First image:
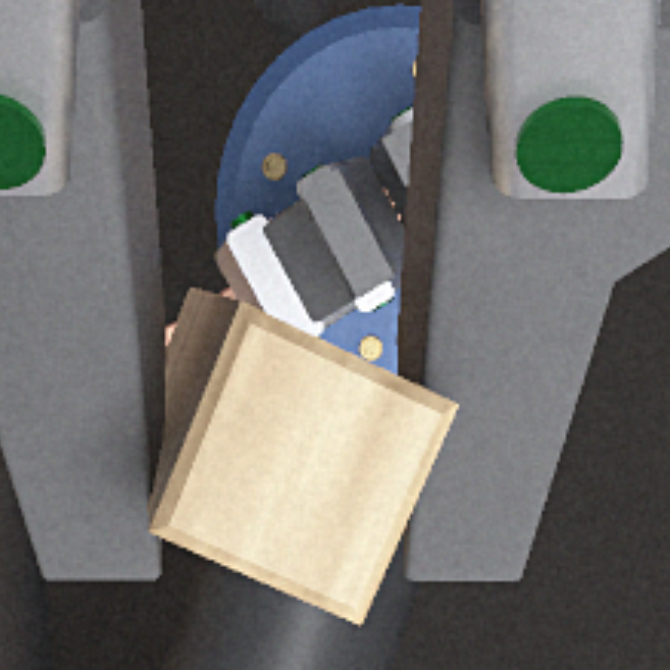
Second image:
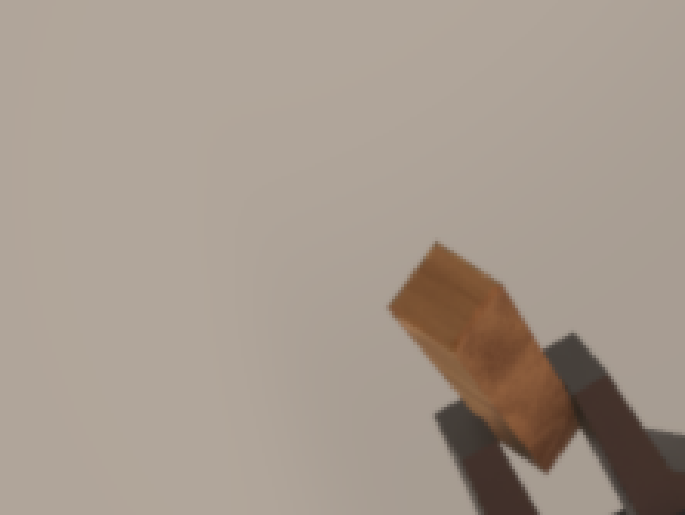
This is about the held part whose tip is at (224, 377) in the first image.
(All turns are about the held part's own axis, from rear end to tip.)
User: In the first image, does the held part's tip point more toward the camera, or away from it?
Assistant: away
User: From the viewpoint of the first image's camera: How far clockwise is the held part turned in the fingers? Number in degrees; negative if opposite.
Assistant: +23.8
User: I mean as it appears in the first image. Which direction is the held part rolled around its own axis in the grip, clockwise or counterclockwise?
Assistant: clockwise
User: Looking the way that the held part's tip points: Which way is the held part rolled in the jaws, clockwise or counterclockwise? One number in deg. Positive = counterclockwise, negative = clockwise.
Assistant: -23.8
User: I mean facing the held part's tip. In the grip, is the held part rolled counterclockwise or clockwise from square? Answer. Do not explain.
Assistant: counterclockwise
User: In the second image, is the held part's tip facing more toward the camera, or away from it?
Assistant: toward
